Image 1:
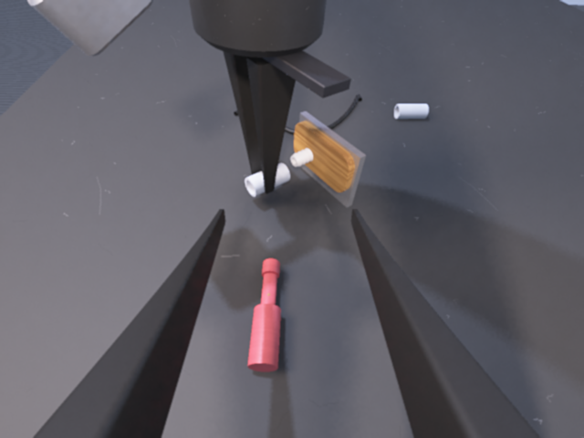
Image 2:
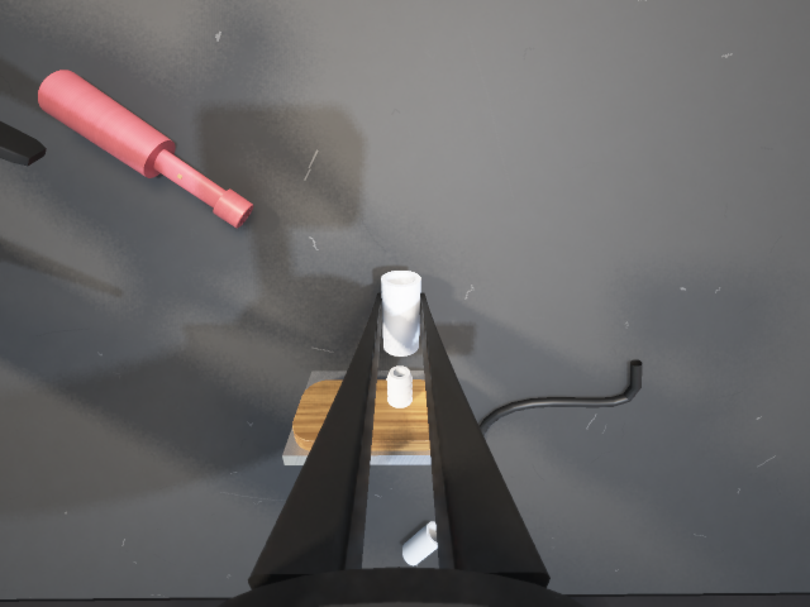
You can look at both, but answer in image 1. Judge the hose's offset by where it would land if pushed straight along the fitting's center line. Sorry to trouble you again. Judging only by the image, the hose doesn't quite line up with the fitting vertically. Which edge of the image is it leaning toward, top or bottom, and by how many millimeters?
Bottom, 5 mm
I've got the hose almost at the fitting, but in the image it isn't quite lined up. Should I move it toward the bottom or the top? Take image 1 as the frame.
top
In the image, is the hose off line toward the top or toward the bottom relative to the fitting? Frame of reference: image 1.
Toward the bottom
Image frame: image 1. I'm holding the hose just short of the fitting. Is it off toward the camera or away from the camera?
It's off away from the camera.
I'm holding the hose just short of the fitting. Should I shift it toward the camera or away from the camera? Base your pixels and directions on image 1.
I should shift it toward the camera.
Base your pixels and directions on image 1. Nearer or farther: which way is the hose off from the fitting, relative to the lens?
Farther
